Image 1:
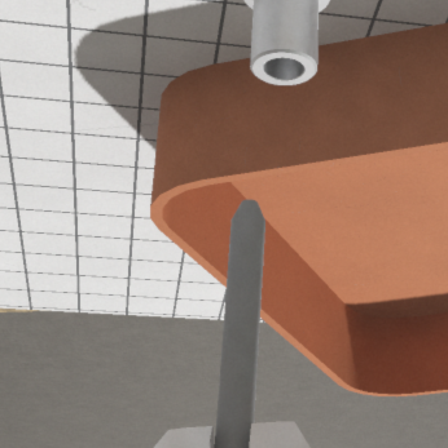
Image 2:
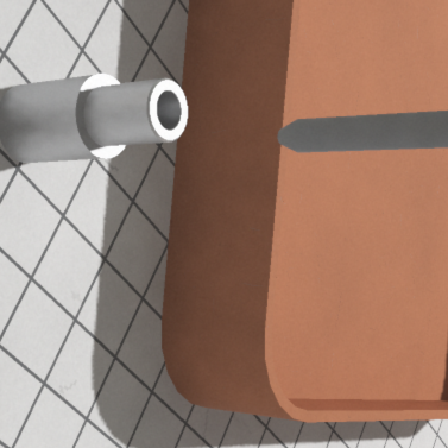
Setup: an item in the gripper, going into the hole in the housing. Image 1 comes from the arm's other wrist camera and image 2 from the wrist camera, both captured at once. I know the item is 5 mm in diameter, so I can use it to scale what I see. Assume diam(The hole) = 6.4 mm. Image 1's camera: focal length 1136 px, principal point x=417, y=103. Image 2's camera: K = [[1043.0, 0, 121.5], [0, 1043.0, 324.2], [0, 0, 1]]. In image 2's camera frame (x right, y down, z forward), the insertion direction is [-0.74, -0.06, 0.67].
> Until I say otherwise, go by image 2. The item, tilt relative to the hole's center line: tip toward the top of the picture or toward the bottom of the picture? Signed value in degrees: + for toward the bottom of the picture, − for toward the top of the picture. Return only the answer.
-1
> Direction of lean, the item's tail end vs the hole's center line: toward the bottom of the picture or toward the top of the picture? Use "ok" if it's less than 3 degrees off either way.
ok
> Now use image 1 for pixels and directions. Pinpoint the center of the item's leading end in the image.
x=249, y=202
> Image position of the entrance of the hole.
x=283, y=69
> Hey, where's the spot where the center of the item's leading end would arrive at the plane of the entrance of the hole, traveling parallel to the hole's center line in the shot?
x=255, y=80
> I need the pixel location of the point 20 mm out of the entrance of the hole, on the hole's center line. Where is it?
x=279, y=184
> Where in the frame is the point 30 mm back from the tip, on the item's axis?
x=236, y=404
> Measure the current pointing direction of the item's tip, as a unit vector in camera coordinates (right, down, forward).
[-0.01, -0.87, 0.50]
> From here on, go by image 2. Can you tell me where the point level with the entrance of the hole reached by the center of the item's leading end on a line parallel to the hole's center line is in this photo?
x=172, y=144
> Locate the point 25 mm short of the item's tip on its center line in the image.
x=437, y=129
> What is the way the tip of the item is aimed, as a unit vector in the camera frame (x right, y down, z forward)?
[-0.75, -0.08, 0.66]
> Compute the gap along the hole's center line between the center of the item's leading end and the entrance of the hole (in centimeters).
2.14 cm
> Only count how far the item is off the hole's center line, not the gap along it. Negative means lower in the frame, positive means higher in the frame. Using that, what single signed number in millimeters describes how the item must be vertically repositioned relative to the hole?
+5.5 mm
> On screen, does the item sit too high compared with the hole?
No
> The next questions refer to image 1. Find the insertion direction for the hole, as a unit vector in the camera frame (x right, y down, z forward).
[-0.03, -0.86, 0.51]
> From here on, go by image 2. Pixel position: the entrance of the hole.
x=169, y=110
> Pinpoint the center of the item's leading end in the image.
x=282, y=136
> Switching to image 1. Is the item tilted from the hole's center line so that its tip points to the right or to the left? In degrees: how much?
Right, 1 degree
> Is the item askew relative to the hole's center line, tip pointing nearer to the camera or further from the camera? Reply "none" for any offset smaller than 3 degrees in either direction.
none
